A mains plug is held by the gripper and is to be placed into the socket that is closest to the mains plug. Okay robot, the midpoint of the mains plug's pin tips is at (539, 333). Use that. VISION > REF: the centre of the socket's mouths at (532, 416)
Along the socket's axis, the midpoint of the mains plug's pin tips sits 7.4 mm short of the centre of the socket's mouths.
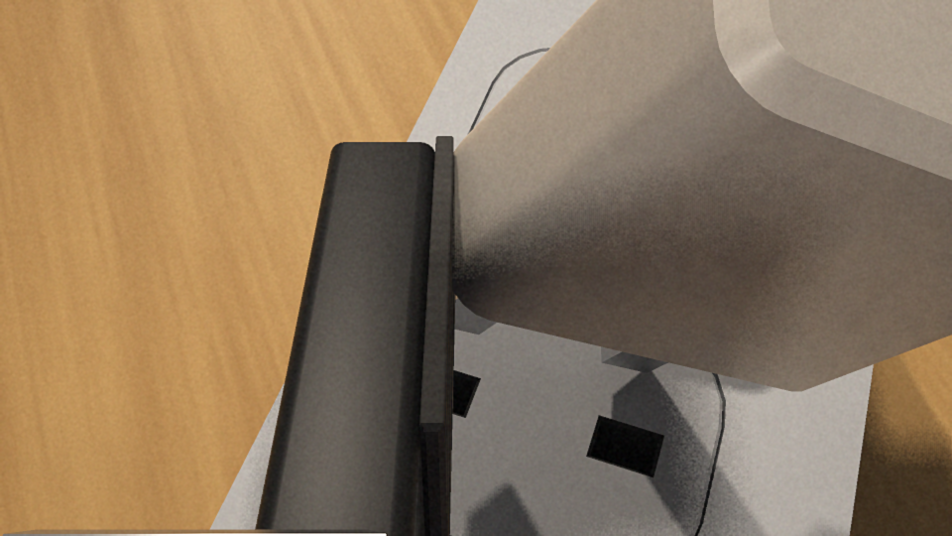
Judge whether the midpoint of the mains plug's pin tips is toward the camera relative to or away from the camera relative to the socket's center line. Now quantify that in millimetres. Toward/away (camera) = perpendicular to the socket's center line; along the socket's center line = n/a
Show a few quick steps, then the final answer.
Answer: Tip at (539, 333), socket at (532, 416)
Gap along the axis ≈ 7.4 mm
Pushed straight in, it lands at (535, 366)
Its miss has a component of 50.2 px away from the camera
Scale that way ≈ 7.63 px/mm
Offset = 50.2 / 7.63 = 6.6 mm
Answer: away, 6.6 mm

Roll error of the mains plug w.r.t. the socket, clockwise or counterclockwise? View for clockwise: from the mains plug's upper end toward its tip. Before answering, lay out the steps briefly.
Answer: Across its tip, its midline runs from (539, 350) to (540, 317)
Matched to the socket, that would run from (534, 348) to (544, 319)
So it's rolled about 19° counterclockwise
Answer: counterclockwise

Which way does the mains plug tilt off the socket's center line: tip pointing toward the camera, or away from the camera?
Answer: away

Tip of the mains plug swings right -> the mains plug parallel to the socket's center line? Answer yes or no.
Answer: yes

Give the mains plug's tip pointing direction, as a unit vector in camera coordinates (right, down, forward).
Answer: [-0.46, 0.37, 0.81]

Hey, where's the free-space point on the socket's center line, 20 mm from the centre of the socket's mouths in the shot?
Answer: (544, 324)
